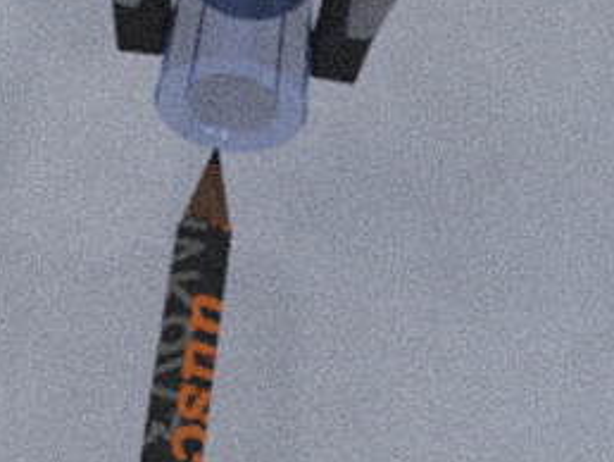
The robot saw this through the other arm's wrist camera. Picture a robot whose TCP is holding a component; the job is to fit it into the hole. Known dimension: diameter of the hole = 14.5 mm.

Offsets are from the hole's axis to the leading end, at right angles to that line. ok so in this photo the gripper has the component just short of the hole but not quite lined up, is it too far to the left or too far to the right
too far to the left

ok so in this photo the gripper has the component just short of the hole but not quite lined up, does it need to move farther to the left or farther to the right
farther to the right

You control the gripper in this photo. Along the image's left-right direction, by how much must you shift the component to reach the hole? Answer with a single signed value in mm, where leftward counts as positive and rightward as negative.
-1.1 mm

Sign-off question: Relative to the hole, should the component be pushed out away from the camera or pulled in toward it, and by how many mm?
Out away from the camera, 2.6 mm
